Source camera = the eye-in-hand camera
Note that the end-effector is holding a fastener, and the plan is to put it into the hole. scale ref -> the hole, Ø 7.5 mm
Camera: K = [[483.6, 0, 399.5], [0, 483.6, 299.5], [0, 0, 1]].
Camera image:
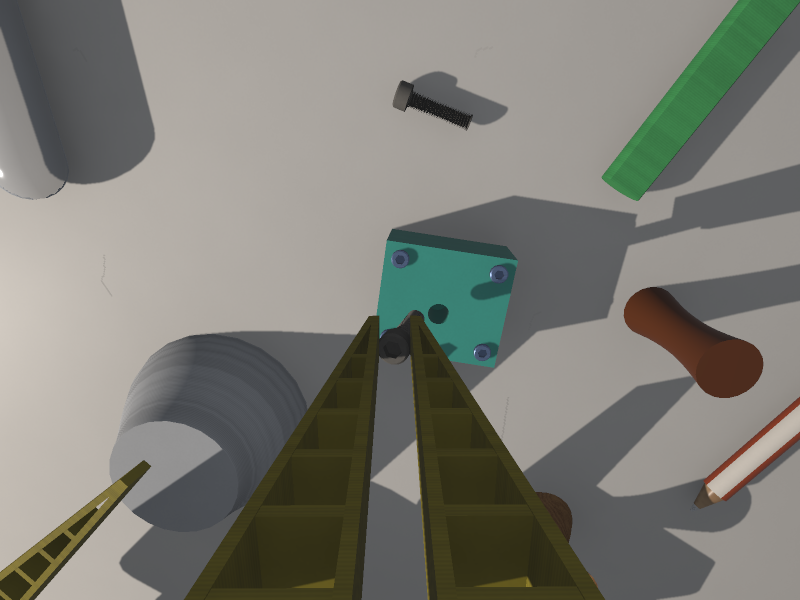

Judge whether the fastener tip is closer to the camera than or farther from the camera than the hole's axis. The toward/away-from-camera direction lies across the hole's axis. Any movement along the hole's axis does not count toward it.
closer
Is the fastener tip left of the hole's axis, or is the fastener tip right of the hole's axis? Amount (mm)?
left, 8 mm
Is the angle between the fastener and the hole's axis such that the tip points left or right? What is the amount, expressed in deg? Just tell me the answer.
right, 12°
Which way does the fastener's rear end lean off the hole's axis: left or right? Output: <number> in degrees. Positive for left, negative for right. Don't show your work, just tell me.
12
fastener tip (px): (415, 318)
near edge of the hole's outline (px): (438, 303)
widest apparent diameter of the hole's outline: 21 px
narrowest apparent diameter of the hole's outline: 20 px
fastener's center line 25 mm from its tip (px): (394, 346)
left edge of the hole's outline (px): (427, 314)
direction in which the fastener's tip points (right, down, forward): [0.27, -0.28, 0.92]
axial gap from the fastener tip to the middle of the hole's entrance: 12 mm
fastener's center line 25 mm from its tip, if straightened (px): (413, 348)
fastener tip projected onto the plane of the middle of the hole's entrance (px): (416, 307)
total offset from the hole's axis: 8 mm
